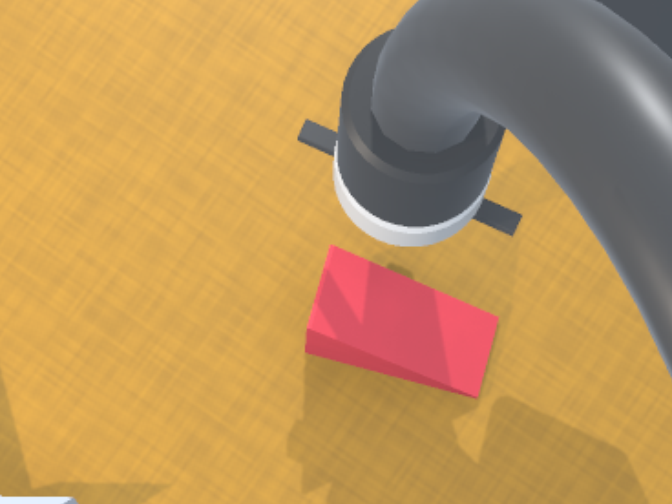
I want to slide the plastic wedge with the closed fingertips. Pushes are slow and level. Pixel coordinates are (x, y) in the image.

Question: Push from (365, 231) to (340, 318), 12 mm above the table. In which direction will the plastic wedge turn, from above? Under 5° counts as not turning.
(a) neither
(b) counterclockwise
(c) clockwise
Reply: b
